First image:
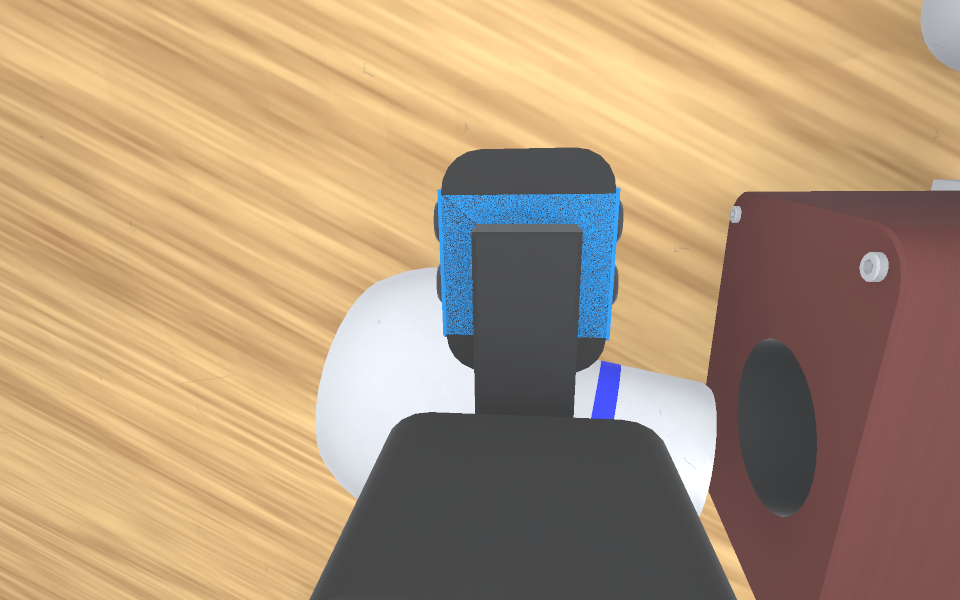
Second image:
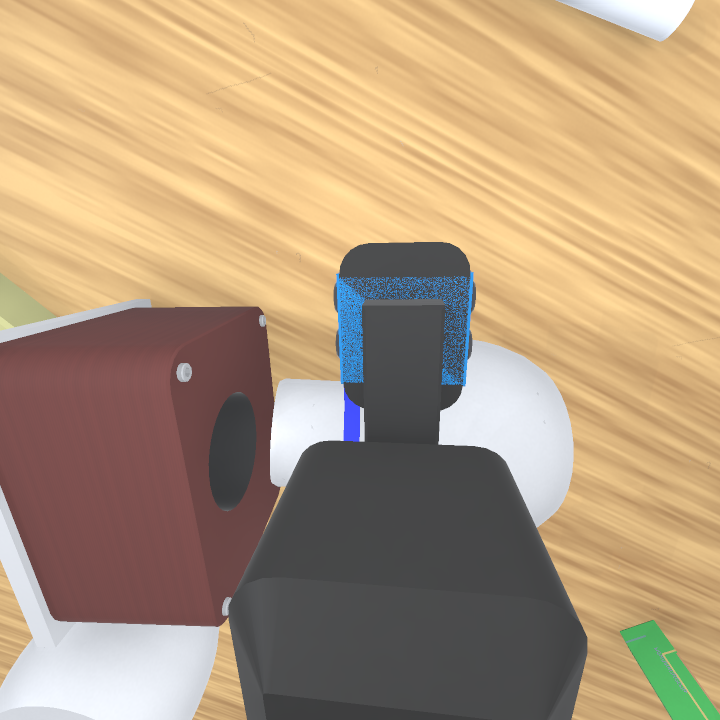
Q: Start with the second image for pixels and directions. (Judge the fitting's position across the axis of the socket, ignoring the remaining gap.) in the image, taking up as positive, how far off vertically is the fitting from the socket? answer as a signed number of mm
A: +5.2 mm
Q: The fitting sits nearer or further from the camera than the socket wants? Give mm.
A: Nearer, 5.3 mm.
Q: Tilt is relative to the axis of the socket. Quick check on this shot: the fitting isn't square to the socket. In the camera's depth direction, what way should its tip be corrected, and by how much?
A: Away from the camera, 10.7°
